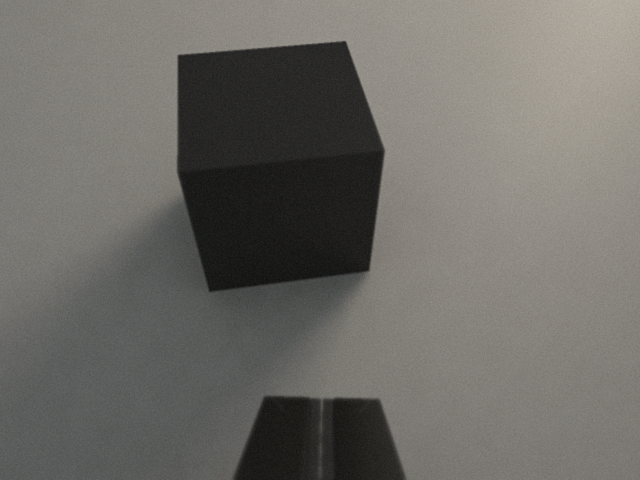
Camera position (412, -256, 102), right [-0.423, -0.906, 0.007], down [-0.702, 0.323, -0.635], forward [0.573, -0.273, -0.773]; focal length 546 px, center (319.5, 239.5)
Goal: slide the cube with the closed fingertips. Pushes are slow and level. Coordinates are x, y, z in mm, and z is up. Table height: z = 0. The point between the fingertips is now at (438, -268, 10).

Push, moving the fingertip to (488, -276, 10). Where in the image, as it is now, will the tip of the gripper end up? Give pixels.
(256, 234)

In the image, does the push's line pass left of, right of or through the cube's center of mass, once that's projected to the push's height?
Left of it

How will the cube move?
It slides, and turns clockwise by about 10° (seen from above).

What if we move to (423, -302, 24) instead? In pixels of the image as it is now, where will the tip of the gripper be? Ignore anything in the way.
(575, 423)
